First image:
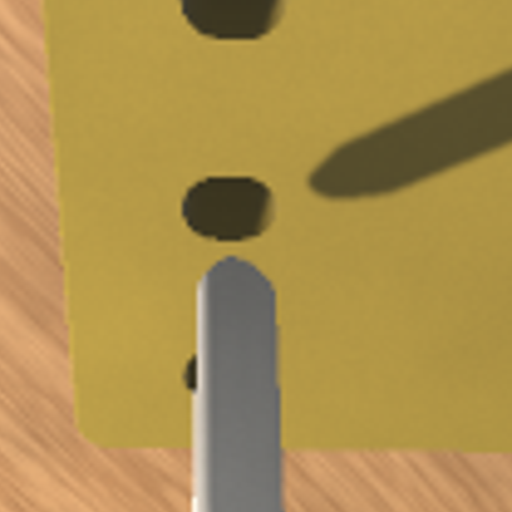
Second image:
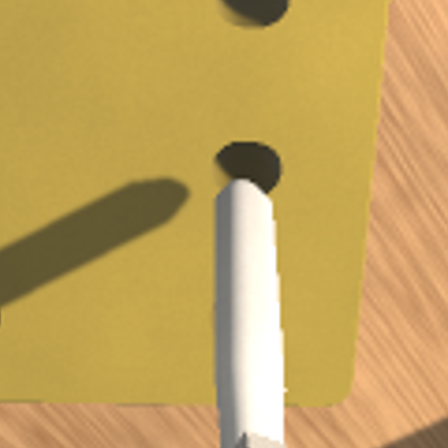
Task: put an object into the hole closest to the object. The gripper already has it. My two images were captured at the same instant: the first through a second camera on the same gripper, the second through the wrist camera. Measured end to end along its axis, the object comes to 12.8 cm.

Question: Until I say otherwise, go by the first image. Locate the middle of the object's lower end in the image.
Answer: (236, 274)
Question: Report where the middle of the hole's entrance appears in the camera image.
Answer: (229, 208)
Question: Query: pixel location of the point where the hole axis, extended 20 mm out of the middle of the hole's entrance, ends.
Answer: (230, 332)
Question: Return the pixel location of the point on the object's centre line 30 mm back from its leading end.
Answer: (238, 439)
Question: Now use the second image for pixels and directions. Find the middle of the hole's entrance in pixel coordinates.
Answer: (246, 170)
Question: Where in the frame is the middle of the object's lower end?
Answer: (242, 192)
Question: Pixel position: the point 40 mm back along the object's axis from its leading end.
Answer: (249, 367)
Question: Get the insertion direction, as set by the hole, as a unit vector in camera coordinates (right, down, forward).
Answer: [0.00, -0.59, 0.81]
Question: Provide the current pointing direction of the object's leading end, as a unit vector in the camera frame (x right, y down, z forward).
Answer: [0.00, -0.71, 0.70]
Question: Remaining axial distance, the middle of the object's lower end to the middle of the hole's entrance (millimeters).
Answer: 10 mm
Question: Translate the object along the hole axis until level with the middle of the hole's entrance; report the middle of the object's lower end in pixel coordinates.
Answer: (241, 167)
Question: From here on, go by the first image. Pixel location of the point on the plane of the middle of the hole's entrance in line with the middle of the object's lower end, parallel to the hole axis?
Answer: (236, 212)
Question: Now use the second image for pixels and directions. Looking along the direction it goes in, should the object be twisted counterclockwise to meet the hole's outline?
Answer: Yes.
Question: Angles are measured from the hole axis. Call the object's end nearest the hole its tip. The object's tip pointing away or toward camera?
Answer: toward
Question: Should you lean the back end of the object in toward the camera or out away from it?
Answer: toward
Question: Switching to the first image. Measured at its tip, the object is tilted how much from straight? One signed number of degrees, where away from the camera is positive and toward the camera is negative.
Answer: +9.6°
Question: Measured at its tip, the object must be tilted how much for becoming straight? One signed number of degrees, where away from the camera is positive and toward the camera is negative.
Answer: -9.6°
